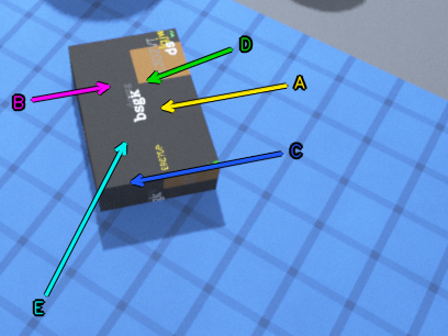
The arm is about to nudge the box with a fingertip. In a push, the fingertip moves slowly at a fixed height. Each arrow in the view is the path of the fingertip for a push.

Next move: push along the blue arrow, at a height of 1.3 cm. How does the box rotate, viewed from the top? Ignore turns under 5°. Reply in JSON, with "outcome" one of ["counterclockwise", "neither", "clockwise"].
{"outcome": "clockwise"}
